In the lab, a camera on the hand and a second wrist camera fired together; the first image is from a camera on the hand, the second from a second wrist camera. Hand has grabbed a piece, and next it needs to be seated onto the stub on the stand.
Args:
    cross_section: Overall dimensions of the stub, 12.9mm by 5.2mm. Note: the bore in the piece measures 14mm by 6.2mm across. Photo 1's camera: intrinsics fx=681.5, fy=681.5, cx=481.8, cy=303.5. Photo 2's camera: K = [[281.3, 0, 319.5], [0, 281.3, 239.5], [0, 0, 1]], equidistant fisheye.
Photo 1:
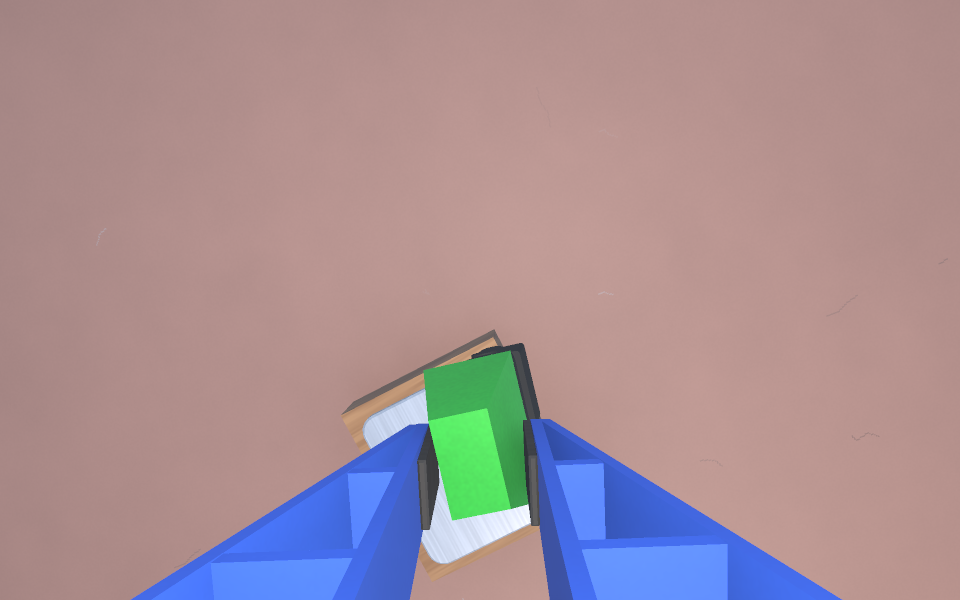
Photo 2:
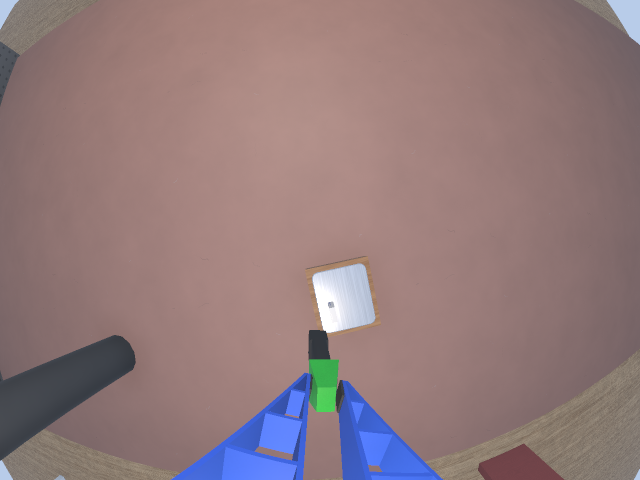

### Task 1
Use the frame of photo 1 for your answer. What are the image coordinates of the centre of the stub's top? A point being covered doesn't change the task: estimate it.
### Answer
(484, 459)
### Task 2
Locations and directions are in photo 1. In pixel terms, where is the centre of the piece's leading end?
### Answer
(508, 384)
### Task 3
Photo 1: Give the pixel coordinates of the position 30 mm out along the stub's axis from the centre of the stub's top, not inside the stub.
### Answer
(480, 498)
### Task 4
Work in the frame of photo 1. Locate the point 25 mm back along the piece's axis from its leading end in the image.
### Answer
(500, 400)
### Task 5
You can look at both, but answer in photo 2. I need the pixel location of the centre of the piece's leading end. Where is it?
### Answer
(317, 342)
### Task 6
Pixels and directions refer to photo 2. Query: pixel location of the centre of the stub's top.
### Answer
(333, 315)
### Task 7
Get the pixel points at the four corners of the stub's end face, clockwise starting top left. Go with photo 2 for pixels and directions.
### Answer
(328, 308), (334, 307), (337, 321), (331, 323)
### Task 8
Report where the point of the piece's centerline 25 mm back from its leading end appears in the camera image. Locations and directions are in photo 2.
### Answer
(319, 355)
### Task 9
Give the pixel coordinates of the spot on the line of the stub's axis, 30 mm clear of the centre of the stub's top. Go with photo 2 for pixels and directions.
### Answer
(335, 324)
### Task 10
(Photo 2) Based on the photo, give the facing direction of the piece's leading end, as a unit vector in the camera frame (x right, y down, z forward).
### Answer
[-0.07, -0.04, 1.00]
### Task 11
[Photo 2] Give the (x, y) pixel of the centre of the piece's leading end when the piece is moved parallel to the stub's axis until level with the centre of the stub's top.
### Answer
(317, 339)
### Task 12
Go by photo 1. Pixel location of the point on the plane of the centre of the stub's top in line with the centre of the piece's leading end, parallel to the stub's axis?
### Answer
(508, 379)
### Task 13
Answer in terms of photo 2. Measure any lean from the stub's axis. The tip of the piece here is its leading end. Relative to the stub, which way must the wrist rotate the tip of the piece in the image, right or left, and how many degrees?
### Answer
Right, 3 degrees
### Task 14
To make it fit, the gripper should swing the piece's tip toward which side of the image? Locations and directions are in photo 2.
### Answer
Right
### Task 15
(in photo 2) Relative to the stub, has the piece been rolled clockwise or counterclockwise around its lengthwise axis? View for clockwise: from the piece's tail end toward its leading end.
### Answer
clockwise
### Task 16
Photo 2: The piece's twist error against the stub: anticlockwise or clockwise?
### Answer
The twist error is clockwise.
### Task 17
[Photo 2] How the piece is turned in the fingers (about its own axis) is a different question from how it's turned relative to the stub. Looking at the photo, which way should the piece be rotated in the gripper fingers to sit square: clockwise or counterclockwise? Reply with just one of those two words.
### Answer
clockwise
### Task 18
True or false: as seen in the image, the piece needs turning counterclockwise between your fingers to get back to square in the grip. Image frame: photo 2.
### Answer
False
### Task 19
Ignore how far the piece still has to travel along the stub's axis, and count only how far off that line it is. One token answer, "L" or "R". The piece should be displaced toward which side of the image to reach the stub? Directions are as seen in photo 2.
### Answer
R
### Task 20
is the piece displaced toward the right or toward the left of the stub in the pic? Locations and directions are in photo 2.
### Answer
toward the left
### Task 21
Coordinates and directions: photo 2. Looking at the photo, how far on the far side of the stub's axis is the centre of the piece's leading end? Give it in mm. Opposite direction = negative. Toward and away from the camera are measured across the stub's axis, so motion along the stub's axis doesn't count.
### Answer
+20.2
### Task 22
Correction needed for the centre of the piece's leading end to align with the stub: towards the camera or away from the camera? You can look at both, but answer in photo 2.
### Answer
towards
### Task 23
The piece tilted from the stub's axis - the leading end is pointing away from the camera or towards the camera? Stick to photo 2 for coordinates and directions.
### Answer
towards
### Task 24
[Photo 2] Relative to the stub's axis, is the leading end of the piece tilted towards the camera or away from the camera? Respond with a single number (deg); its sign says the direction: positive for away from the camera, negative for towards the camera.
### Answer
-5
